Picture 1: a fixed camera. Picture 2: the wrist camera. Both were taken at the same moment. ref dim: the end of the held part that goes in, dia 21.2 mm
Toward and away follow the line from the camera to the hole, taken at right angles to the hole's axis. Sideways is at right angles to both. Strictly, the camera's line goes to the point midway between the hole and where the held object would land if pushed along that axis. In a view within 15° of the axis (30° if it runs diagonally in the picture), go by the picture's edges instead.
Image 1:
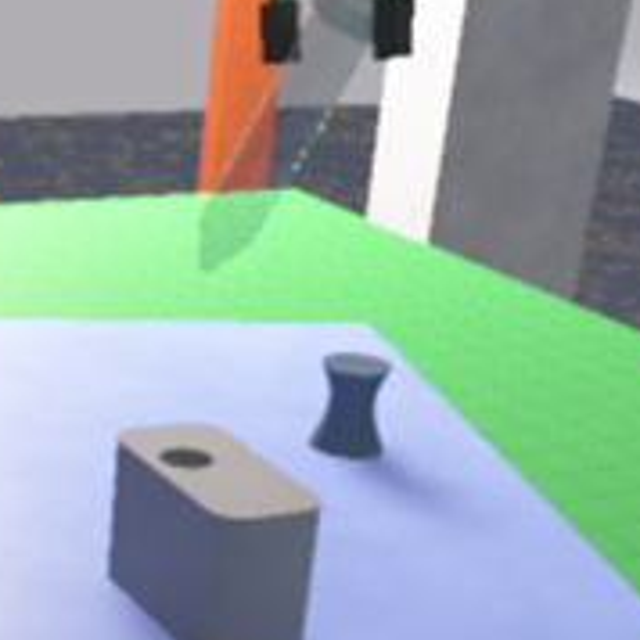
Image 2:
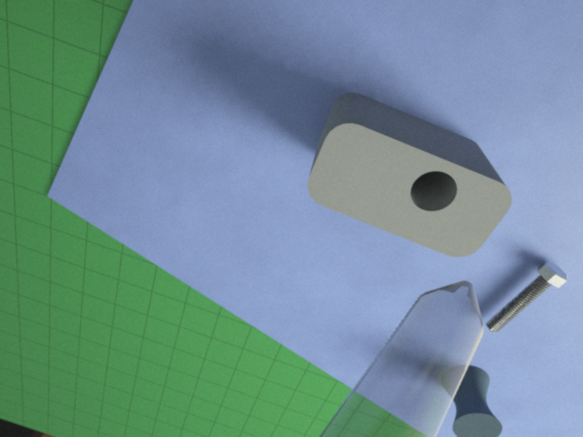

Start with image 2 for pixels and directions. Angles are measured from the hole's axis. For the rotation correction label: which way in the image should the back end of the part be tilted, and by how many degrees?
Right, 26°
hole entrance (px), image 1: [186, 458]
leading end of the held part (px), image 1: [203, 268]
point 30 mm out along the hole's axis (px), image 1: [193, 383]
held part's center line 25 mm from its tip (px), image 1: [234, 214]
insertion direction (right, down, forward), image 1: [-0.05, 0.88, 0.47]
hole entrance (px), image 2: [433, 191]
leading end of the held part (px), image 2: [465, 287]
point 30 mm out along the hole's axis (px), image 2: [443, 222]
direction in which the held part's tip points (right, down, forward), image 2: [0.59, -0.41, 0.69]
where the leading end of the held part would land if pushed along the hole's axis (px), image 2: [434, 191]
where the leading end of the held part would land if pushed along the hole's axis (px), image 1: [186, 458]
